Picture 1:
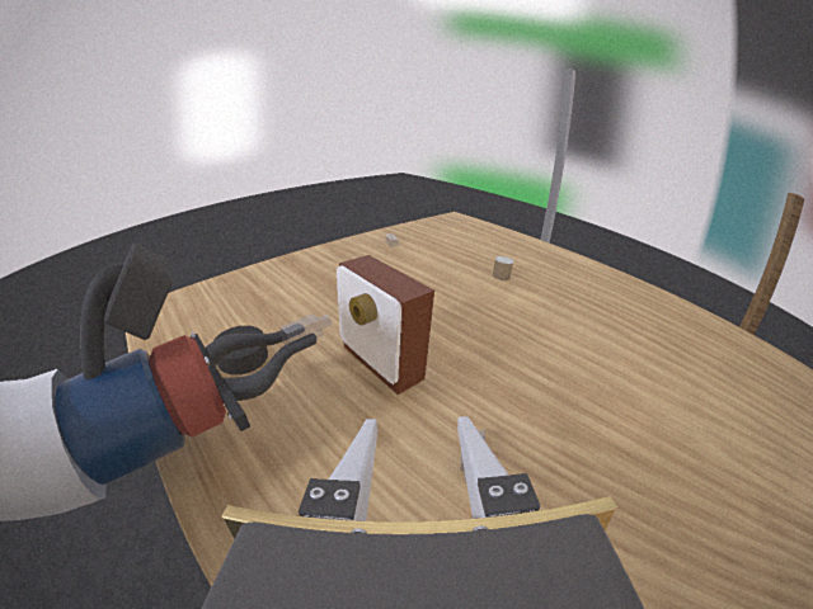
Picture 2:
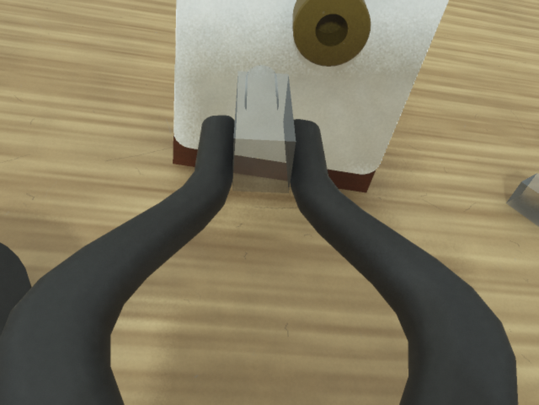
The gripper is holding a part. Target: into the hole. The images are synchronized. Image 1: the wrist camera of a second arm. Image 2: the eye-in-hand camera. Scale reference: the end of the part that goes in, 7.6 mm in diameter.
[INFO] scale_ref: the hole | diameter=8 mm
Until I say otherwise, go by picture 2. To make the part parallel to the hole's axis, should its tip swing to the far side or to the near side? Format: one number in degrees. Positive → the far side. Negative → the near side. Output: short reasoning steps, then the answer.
If it were straight, the part would be seen about 27° from end-on
It's seen about 28° from end-on
Its back end leans 28 - 27 = 1° to the far side, so its tip points to the near side
Answer: 1
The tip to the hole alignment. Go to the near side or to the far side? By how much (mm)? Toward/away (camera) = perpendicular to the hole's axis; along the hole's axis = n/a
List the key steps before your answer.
Picture 2: tip at (261, 79), hole at (331, 30)
Picture 1: tip at (328, 319), hole at (356, 311)
Let g be the gap along the axis, d the offset away from picture 2's camera, and s the offset to the right in picture 2
s ≈ -17.4 mm
In picture 2 it looks 6.6 mm out along the axis: 0.37 g + 0.91 d + 0.19 s = 6.6
In picture 1 it looks 19.6 mm out along the axis: 0.88 g + 0.18 d - 0.43 s = 19.6
Solving: g = 12.6 mm, d = 5.8 mm
Answer: 5.8 mm to the near side
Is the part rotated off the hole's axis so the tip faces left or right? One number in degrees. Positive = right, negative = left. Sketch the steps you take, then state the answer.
Tip at (261, 79)
30 mm back along its center line: (262, 155)
If it were straight, that would be at (253, 153)
The difference has a component of 8.2 px right
At about 5.28 px/mm, that's 8.2 / 5.28 = 1.6 mm
Its back end leans asin(1.6 / 30) = 3° that way, so its tip points left
Answer: -3
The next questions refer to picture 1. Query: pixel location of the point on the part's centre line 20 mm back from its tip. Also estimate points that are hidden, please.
(303, 330)
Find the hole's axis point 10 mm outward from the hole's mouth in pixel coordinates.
(343, 316)
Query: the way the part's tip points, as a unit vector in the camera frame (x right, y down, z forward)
[0.71, -0.33, 0.62]
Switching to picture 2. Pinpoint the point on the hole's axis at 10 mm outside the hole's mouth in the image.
(334, 47)
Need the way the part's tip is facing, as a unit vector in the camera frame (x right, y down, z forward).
[-0.02, -0.68, 0.73]
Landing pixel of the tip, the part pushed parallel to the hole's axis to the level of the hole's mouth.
(263, 56)
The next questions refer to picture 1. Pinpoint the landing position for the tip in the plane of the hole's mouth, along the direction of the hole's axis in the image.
(344, 314)
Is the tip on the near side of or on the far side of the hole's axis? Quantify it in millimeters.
18.3 mm to the far side
